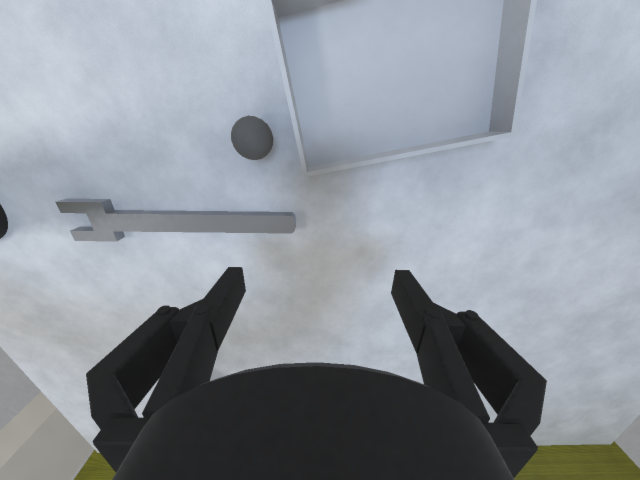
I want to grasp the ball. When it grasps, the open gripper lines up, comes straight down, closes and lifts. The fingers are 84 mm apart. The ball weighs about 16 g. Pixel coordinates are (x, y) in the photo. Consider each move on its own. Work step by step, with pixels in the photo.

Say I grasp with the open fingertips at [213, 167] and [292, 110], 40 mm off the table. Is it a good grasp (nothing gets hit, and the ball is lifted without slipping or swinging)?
Way in: clear.
Between the pads: nothing. They close 3 mm short of it.
Answer: No.

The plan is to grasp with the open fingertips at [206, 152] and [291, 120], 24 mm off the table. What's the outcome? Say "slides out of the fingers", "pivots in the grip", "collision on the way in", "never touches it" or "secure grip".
Way in: a finger hits the tray at [293, 130].
Answer: collision on the way in
